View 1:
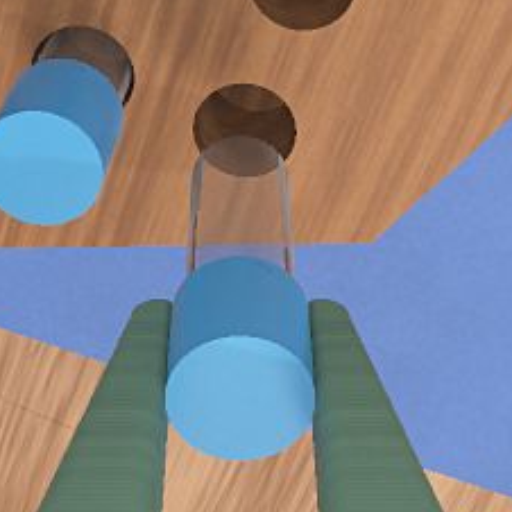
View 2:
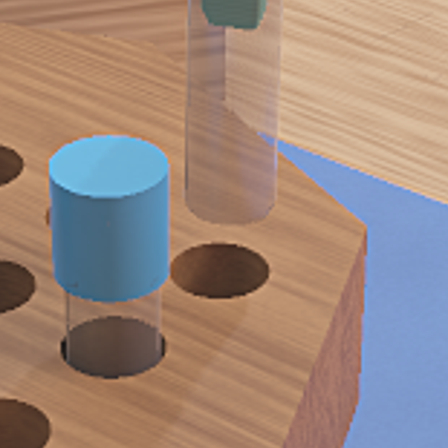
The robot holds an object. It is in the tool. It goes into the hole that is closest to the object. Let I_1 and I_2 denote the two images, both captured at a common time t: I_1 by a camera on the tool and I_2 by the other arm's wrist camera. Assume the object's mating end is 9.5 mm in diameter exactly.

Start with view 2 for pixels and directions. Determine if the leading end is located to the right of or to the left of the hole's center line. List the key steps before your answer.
Leading end at (229, 206), hole at (219, 270)
Gap along the axis ≈ 8.1 mm
Pushed straight in, it lands at (229, 270)
Its miss has a component of 9.6 px right
Scale that way ≈ 9.42 px/mm
Offset = 9.6 / 9.42 = 1.0 mm
Final answer: right

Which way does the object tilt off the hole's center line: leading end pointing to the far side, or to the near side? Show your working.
If it were straight, the object would be seen about 58° from end-on
It's seen about 63° from end-on
Its rear end leans 63 - 58 = 5° to the far side, so its leading end points to the near side
Final answer: near side
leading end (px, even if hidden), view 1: (240, 175)
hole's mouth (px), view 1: (244, 131)
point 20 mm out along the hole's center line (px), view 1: (226, 224)
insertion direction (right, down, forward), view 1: [0.09, -0.46, 0.88]
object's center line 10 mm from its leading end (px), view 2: (232, 120)
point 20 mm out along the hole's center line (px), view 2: (220, 107)
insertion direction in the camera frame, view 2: [-0.01, 0.85, 0.52]
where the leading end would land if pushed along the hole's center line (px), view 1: (246, 139)
